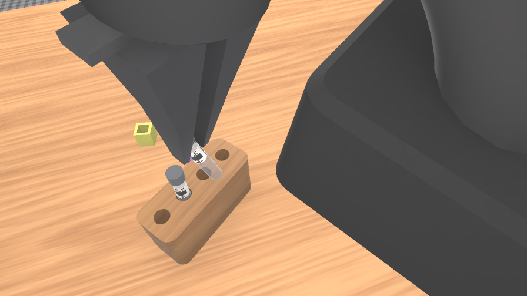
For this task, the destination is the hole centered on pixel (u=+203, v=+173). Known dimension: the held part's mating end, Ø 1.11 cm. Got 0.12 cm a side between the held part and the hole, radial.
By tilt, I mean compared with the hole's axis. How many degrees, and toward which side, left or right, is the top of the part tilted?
17.6 degrees, left
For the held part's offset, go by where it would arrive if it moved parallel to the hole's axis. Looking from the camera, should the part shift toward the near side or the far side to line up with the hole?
Far side
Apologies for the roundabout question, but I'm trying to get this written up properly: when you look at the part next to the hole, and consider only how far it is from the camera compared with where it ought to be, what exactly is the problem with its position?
It's too close to the camera
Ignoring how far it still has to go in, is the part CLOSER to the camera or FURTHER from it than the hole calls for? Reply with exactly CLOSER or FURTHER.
CLOSER
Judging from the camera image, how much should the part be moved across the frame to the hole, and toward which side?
10.4 mm toward the left
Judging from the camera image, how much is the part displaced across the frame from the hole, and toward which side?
10.4 mm toward the right
